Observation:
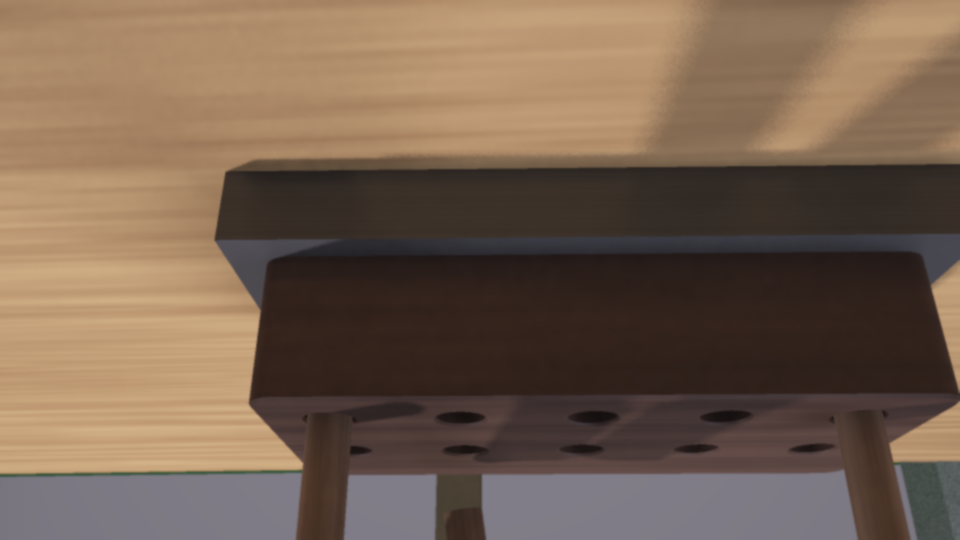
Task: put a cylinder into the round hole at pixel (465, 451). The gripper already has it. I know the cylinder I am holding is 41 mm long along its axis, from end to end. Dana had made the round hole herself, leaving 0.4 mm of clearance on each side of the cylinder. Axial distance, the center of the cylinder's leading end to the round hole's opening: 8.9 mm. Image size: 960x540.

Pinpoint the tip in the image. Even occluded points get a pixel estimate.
[463, 511]
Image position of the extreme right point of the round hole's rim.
[487, 451]
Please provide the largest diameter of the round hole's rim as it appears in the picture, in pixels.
43 px
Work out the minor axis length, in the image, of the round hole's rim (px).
10 px
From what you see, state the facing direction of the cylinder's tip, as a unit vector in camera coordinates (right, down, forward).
[-0.14, -0.90, 0.41]
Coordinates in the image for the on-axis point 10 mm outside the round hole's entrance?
[464, 510]
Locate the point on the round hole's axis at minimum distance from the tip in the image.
[464, 503]
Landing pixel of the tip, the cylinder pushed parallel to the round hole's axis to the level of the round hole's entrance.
[463, 460]
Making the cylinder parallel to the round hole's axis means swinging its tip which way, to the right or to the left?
Right
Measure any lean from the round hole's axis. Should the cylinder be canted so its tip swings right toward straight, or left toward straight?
Right
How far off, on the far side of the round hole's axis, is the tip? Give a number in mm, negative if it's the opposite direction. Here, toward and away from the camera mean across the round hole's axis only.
+7.5
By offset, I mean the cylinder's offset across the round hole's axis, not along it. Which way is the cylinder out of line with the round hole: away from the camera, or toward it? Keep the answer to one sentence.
It is out of line away from the camera.
